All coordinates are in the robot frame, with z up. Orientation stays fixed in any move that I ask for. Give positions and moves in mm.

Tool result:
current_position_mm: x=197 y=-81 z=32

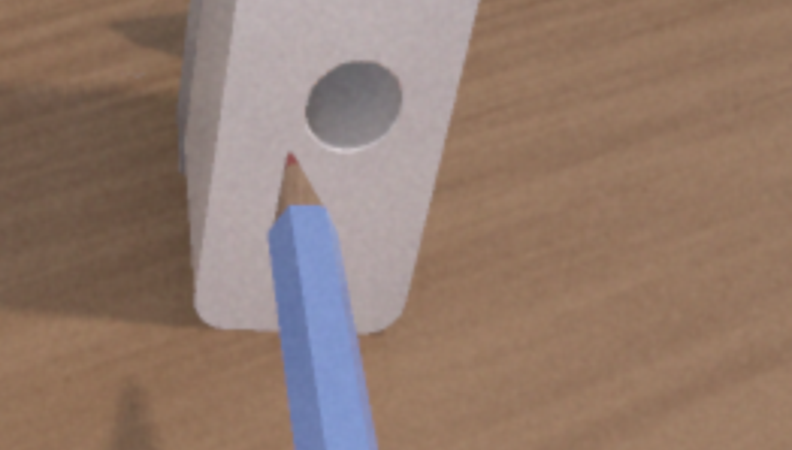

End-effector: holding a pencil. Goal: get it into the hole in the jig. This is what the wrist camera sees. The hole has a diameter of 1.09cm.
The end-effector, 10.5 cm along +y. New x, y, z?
x=197 y=24 z=32
